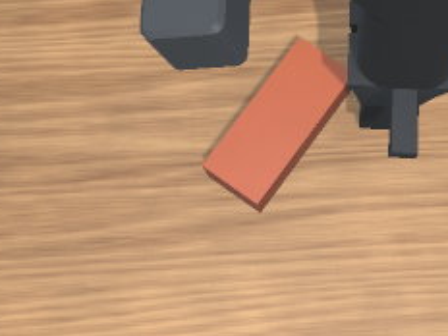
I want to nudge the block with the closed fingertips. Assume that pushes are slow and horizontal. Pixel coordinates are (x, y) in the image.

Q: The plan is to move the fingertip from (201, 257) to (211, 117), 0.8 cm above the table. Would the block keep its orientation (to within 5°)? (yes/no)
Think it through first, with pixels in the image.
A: In the image, it goes mostly up.
The center of mass is at (280, 125).
The push's line passes left of the center of mass.
Pushing up, left of the center of mass, turns it clockwise.
Answer: no
